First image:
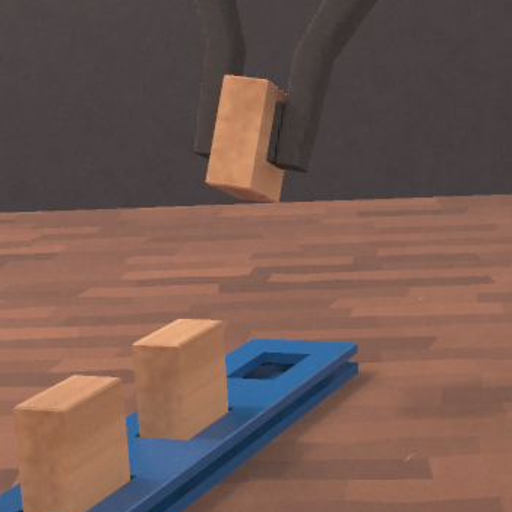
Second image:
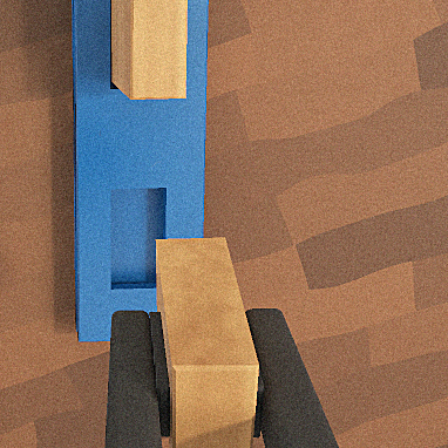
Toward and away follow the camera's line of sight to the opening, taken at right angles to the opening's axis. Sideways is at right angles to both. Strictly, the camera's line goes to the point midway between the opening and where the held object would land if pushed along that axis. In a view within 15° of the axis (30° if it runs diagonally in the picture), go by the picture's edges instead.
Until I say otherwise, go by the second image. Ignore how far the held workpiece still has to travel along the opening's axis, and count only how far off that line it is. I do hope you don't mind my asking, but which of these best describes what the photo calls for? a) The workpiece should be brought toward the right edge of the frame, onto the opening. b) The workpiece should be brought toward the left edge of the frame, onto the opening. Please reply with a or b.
b
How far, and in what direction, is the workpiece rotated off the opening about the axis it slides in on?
4 degrees counterclockwise
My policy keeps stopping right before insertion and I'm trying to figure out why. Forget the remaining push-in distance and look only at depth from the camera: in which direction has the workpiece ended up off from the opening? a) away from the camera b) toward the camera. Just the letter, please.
b
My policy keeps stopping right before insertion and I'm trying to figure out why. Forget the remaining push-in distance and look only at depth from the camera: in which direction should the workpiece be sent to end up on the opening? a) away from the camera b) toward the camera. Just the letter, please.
a
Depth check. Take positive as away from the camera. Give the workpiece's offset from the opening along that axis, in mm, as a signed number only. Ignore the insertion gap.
-7.6
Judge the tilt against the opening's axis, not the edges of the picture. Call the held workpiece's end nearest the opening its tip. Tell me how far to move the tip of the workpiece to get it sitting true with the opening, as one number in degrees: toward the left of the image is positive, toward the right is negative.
14°
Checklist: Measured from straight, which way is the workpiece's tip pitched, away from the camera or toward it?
The tip is pitched 14° toward the camera.
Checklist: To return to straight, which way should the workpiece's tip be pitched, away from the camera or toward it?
The tip should be pitched 14° away from the camera.
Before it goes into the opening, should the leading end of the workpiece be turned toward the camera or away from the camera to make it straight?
away
